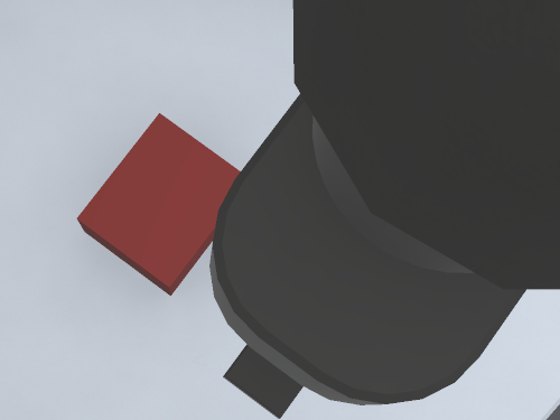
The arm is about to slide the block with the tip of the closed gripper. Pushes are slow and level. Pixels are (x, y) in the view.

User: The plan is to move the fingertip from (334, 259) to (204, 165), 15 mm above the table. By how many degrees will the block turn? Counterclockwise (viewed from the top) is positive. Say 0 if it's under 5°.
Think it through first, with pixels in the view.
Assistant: In the view, it goes mostly left.
The center of mass is at (165, 206).
The push's line passes above the center of mass.
Pushing left, above the center of mass, turns it counterclockwise.
Answer: 37
